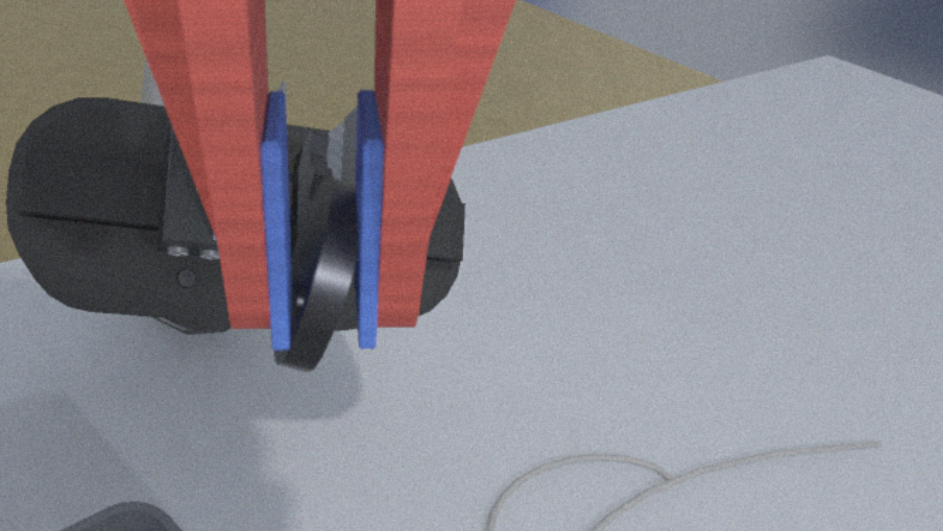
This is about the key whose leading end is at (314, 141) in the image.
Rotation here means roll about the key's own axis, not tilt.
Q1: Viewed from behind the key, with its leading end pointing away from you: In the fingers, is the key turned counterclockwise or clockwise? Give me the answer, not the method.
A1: Clockwise
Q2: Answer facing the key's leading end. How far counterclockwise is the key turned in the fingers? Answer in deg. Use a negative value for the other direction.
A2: 19
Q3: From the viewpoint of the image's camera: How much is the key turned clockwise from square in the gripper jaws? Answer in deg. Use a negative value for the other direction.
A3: 19
